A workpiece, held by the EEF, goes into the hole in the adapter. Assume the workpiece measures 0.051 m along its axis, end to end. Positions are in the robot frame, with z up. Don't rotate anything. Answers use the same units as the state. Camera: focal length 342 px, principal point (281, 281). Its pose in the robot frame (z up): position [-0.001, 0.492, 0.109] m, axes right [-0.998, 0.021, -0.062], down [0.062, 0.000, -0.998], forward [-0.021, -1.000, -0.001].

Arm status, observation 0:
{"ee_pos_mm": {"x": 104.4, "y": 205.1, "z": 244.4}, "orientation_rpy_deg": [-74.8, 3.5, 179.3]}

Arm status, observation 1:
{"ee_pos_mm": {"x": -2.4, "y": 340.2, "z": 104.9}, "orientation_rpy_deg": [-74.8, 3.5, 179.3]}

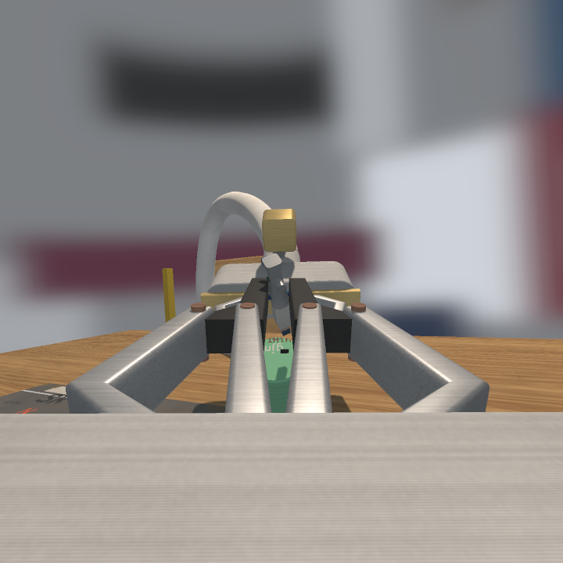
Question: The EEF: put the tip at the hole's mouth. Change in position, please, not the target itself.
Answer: {"x": 1.2, "y": -3.9, "z": -9.9}

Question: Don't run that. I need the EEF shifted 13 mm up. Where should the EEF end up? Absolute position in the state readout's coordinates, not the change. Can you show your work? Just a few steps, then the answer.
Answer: Now at {"x": -2.4, "y": 340.2, "z": 104.9}
Move by {"x": 0.0, "y": 0.0, "z": 13.0}
x: -2.4 + 0.0 = -2.4
y: 340.2 + 0.0 = 340.2
z: 104.9 + 13.0 = 117.9
Answer: {"x": -2.4, "y": 340.2, "z": 117.9}

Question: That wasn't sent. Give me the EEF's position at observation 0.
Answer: {"x": 104.4, "y": 205.1, "z": 244.4}

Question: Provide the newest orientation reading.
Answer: [-74.8, 3.5, 179.3]
